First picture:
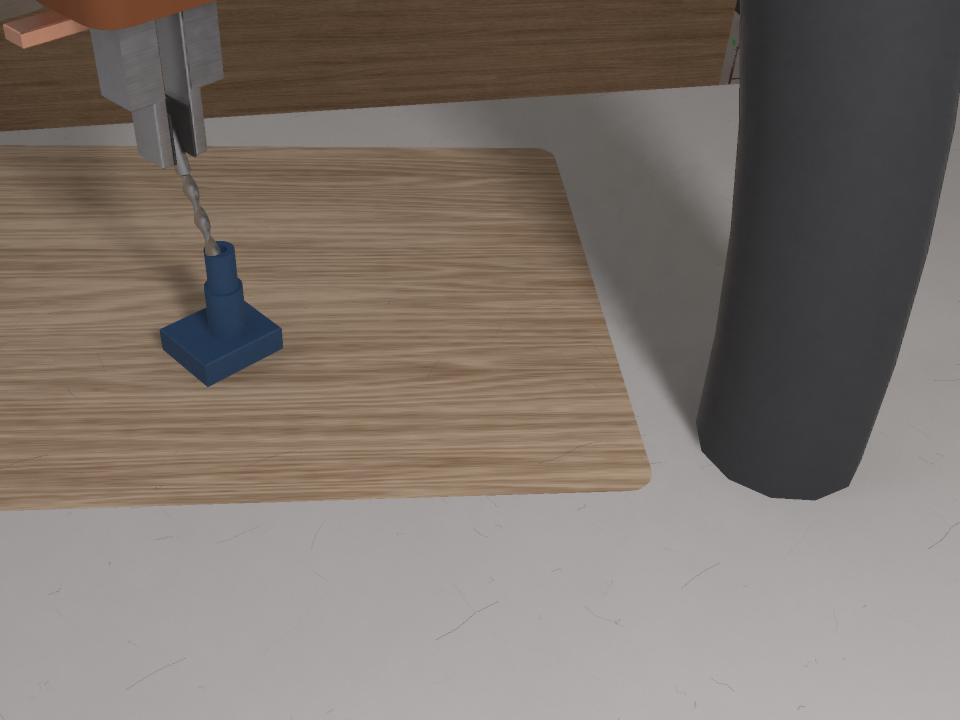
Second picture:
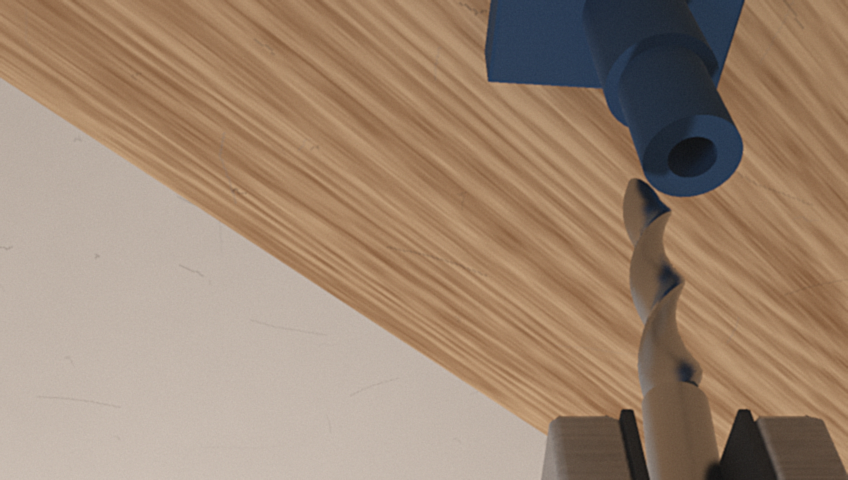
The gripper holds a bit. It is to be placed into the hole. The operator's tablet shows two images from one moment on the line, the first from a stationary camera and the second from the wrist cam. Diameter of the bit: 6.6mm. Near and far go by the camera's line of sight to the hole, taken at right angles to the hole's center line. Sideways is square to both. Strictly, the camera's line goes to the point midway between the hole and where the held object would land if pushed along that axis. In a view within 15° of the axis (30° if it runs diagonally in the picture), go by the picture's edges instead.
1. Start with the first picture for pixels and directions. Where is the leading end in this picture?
(213, 253)
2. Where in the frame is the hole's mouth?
(219, 249)
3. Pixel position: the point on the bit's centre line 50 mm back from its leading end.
(179, 158)
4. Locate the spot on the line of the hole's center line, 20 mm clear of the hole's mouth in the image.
(214, 212)
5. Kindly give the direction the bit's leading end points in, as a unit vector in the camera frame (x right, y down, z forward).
[0.13, 0.75, 0.65]
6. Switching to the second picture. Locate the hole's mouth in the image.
(692, 157)
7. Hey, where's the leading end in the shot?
(644, 194)
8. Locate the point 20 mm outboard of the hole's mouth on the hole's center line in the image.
(731, 248)
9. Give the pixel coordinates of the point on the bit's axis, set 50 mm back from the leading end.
(681, 451)
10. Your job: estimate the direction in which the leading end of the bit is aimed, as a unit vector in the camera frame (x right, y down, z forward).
[0.14, -0.53, 0.84]
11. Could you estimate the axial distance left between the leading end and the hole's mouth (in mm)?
2.7 mm
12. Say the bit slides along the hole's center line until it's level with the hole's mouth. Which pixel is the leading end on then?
(641, 183)
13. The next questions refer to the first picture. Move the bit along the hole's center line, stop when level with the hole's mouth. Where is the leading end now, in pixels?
(214, 258)
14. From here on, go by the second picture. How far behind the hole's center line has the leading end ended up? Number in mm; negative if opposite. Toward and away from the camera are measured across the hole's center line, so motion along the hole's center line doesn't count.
1.3
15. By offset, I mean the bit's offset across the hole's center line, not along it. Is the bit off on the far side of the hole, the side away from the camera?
Yes
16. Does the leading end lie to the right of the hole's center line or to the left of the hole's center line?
Left
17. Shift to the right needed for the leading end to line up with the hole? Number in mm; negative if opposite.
7.9
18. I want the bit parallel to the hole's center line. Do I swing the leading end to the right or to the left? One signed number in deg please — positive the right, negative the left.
-4.3
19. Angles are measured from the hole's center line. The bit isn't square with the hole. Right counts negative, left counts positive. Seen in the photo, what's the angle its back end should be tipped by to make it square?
-4.3°
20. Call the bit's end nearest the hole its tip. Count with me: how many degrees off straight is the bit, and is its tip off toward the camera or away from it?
10.1 degrees, away from the camera.
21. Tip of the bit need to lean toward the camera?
Yes
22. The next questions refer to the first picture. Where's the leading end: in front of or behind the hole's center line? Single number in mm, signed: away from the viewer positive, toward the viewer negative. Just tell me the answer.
-7.5
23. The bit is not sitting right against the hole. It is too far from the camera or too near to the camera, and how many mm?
Too near to the camera, by 7.5 mm.
